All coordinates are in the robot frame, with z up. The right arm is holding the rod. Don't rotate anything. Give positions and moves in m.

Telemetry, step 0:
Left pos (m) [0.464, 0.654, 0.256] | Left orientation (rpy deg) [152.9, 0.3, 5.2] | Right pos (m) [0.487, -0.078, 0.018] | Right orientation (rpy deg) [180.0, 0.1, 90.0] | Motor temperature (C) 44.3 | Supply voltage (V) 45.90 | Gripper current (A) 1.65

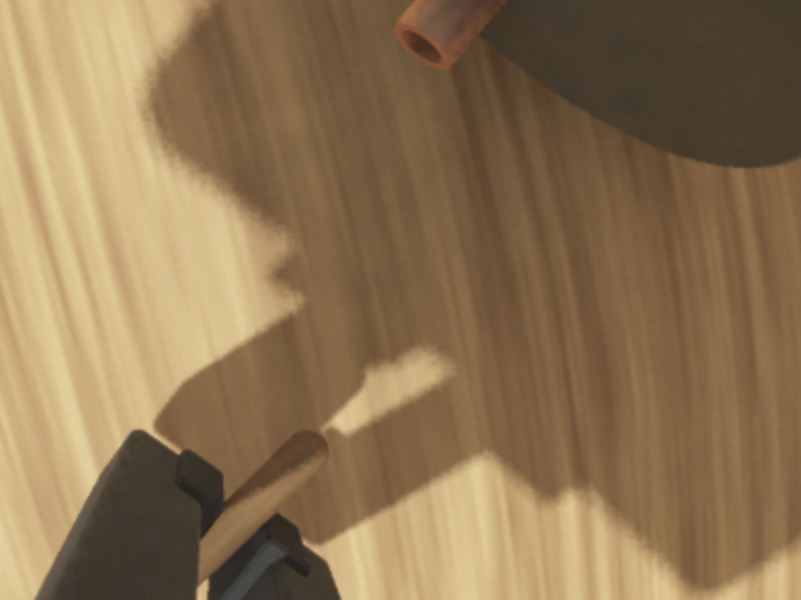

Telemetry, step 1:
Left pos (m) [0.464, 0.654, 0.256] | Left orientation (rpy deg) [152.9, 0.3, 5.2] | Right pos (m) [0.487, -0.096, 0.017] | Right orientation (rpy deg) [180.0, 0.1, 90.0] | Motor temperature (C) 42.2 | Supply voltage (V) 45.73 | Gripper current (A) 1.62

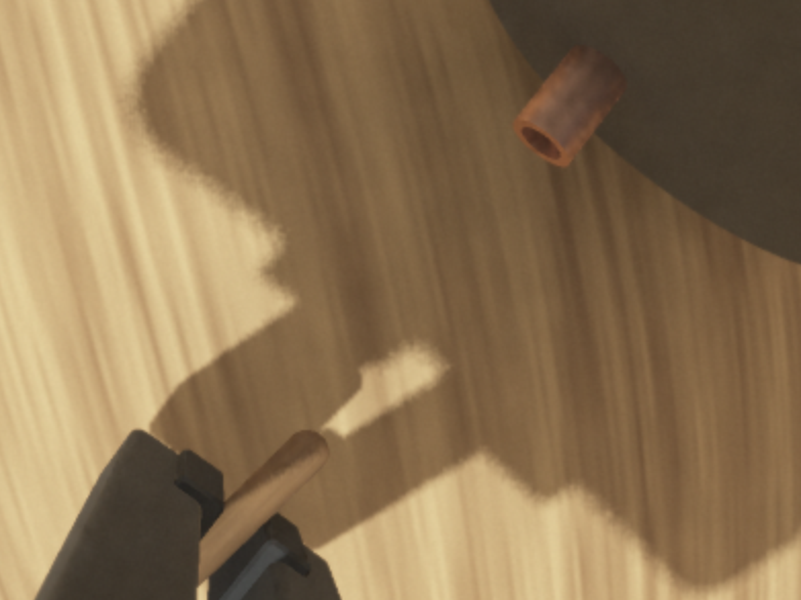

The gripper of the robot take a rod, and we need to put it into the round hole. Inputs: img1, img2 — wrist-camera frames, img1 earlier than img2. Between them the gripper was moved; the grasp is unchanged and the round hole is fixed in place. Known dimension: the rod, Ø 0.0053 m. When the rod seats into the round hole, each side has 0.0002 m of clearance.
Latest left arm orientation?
[152.9, 0.3, 5.2]
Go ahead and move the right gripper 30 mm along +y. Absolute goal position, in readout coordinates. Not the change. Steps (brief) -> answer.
Now at [0.487, -0.096, 0.017]
Move by [0.000, 0.030, 0.000]
x: 0.487 + 0.000 = 0.487
y: -0.096 + 0.030 = -0.066
z: 0.017 + 0.000 = 0.017
So: [0.487, -0.066, 0.017]
